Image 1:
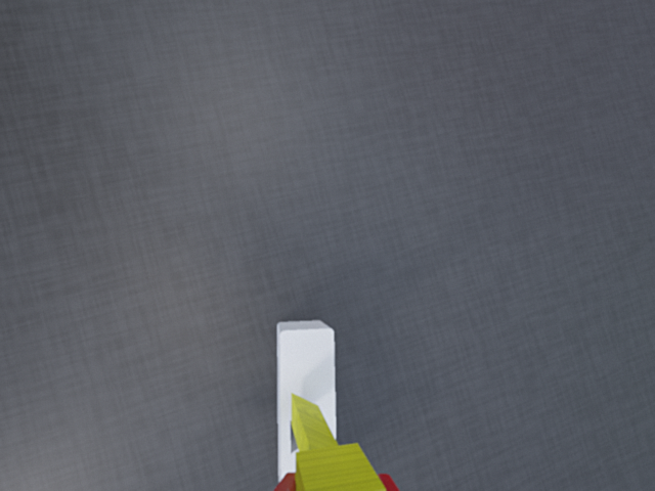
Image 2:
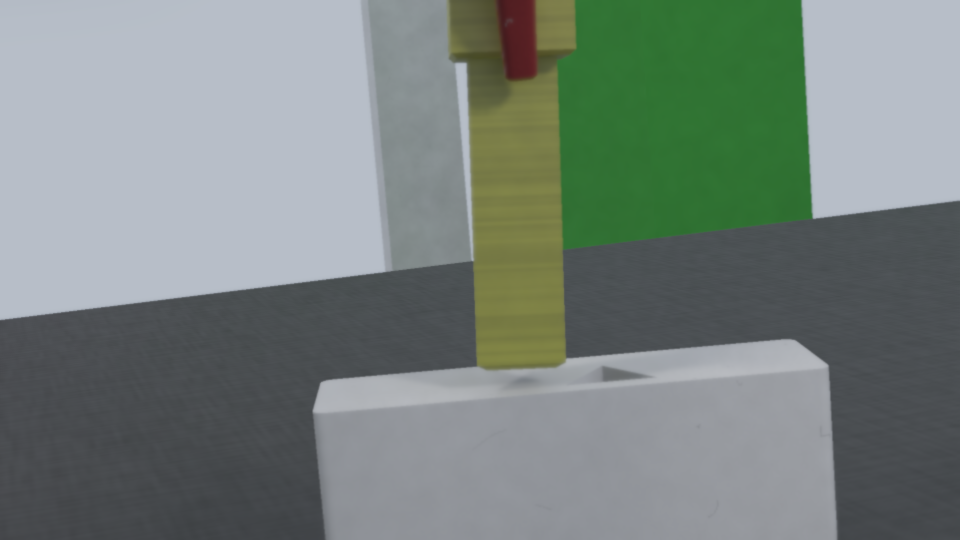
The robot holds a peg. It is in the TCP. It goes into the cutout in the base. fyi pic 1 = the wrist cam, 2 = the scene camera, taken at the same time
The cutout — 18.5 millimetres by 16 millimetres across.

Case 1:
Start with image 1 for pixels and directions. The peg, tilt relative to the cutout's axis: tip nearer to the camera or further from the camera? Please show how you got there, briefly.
Tip at [300, 406]
50 mm back along its center line: [319, 459]
If it were straight, that would be at [313, 453]
The difference has a component of 7.3 px further from the camera
At about 2.47 px/mm, that's 7.3 / 2.47 = 3.0 mm
Its back end leans asin(3.0 / 50) = 3° that way, so its tip points nearer to the camera
So: Nearer

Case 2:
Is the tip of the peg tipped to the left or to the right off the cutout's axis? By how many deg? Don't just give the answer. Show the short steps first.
Tip at [300, 406]
50 mm back along its center line: [319, 459]
If it were straight, that would be at [313, 453]
The difference has a component of 4.5 px to the right
At about 2.48 px/mm, that's 4.5 / 2.48 = 1.8 mm
Its back end leans asin(1.8 / 50) = 2° that way, so its tip points to the left
So: Left, 2 deg

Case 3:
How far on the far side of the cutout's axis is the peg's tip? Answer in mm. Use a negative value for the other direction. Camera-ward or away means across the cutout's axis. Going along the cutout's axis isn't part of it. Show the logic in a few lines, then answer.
Image 1: tip at [300, 406], cutout at [299, 436]
Image 2: tip at [520, 366], cutout at [608, 375]
Let g be the gap along the axis, d the offset away from image 1's camera, and s the offset to the right in image 1
s ≈ 4.3 mm
In image 1 it looks -14.1 mm out along the axis: 0.44 g + 0.9 d - 0.02 s = -14.1
In image 2 it looks 3.1 mm out along the axis: 0.98 g + 0.07 d + 0.2 s = 3.1
Solving: g = 3.5 mm, d = -17.3 mm
So: -17.3
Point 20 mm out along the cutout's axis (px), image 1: [304, 455]
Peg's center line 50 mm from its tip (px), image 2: [512, 119]
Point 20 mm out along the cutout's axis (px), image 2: [601, 279]
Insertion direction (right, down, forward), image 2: [0.08, 0.99, 0.15]
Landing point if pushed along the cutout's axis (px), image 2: [521, 383]
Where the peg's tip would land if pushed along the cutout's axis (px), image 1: [299, 404]

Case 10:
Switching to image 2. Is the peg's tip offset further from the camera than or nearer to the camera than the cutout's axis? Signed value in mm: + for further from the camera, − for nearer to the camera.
-1.4

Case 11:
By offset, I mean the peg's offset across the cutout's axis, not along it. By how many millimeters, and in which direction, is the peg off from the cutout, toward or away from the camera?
1.4 mm toward the camera
